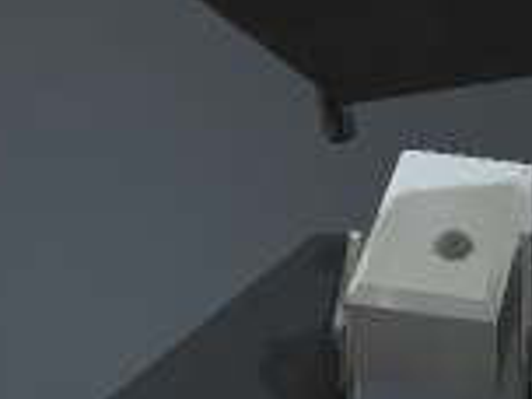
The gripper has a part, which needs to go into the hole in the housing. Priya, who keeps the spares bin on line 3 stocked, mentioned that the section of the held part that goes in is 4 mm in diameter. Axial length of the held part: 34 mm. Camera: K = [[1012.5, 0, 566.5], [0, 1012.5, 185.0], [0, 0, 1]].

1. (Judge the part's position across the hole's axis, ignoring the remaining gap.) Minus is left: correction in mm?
12.5 mm
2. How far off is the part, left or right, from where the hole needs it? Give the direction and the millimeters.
12.5 mm left
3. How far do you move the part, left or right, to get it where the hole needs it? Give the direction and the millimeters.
12.5 mm right
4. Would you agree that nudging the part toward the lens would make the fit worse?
No
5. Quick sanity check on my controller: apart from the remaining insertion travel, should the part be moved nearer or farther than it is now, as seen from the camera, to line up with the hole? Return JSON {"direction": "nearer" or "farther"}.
{"direction": "nearer"}
